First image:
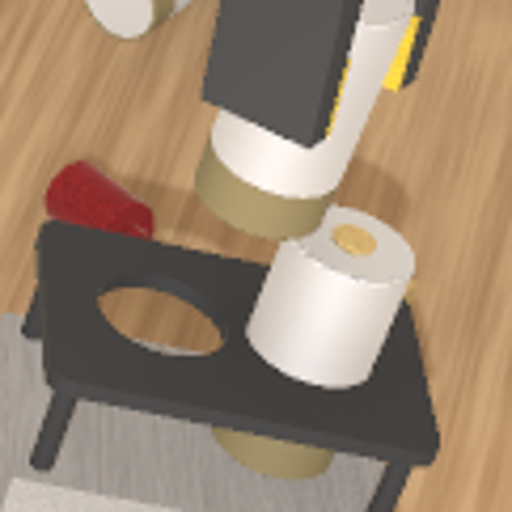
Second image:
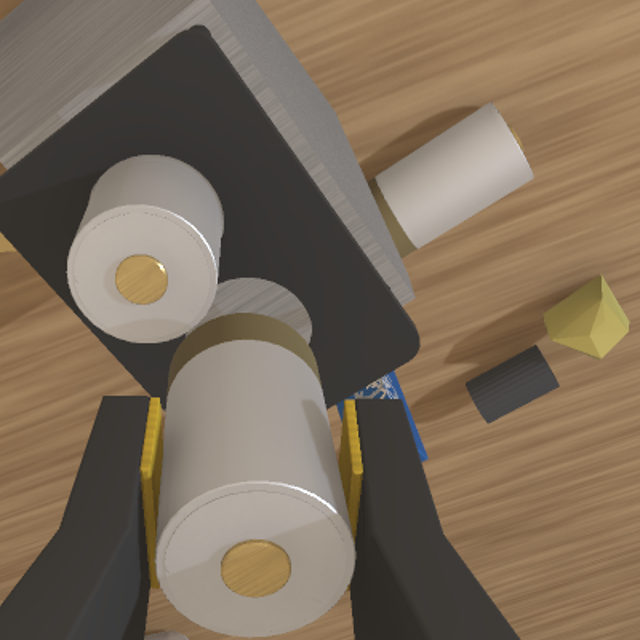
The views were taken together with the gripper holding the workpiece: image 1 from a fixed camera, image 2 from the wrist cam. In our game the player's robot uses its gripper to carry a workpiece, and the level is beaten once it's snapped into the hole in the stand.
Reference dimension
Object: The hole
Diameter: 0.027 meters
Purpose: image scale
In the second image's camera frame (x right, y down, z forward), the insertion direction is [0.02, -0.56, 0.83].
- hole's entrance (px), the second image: [248, 337]
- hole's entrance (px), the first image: [163, 313]
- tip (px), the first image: [258, 198]

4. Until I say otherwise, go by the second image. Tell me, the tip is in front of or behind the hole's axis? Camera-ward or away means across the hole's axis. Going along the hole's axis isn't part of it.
in front
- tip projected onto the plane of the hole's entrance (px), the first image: [204, 337]
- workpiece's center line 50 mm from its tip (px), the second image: [255, 565]
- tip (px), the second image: [243, 380]

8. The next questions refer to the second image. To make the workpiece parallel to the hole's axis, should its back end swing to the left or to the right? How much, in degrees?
left, 2°

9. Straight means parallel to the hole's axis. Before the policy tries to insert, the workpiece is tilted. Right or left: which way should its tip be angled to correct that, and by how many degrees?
Right, 2 degrees
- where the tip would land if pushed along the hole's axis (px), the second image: [245, 295]
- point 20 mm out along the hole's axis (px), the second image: [247, 386]
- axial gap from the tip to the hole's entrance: 33.7 mm

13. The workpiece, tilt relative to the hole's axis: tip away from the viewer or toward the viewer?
away

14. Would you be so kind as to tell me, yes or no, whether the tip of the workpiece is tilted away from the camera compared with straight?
Yes
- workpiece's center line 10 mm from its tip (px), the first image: [275, 156]
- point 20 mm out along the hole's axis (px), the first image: [194, 232]
